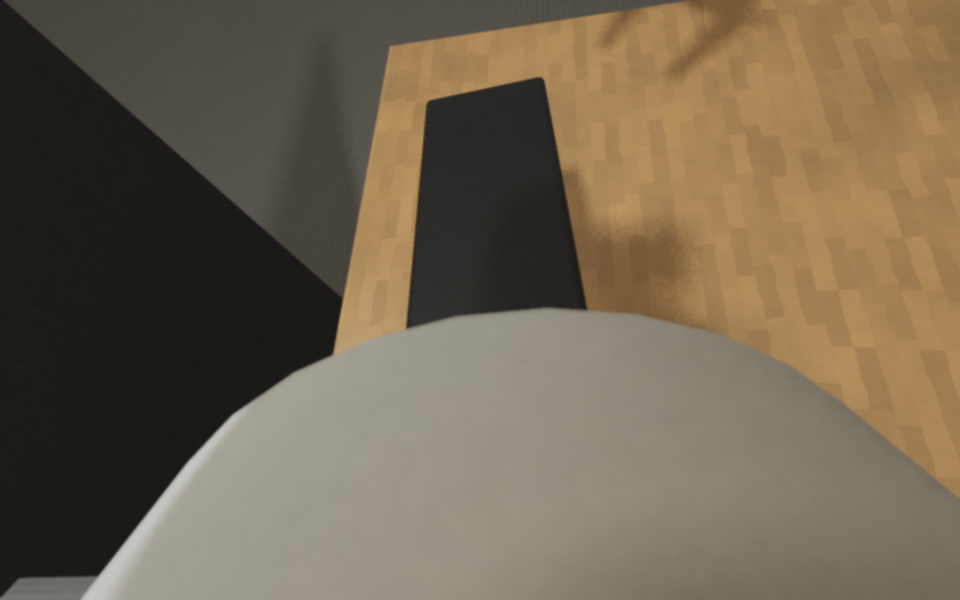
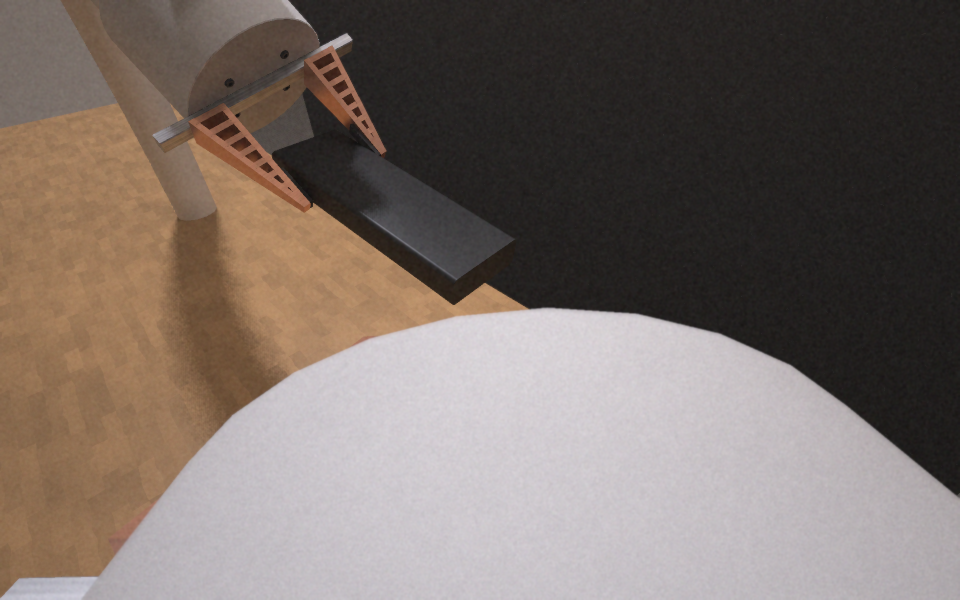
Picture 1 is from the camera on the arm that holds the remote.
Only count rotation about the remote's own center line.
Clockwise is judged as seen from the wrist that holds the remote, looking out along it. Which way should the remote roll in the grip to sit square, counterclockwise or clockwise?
Clockwise
